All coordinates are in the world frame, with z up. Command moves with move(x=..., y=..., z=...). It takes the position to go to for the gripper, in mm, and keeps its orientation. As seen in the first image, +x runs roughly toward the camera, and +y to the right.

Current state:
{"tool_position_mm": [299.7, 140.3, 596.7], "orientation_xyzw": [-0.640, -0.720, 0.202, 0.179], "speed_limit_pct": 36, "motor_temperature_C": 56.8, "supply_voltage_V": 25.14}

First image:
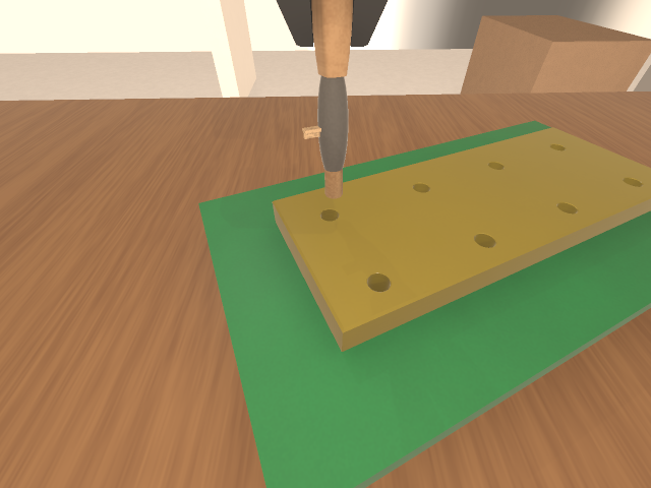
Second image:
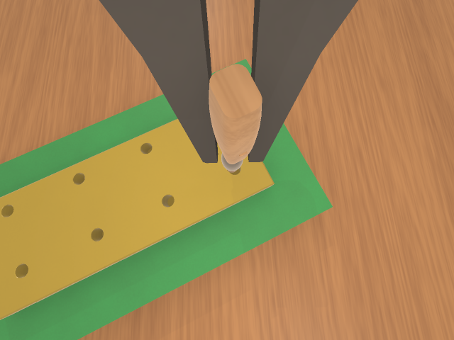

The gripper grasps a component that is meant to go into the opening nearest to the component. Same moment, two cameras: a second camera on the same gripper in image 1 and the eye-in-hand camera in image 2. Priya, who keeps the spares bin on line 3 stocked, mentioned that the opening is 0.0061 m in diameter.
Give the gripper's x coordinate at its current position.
299.7

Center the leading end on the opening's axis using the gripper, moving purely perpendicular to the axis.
move(x=300.6, y=139.0, z=596.7)
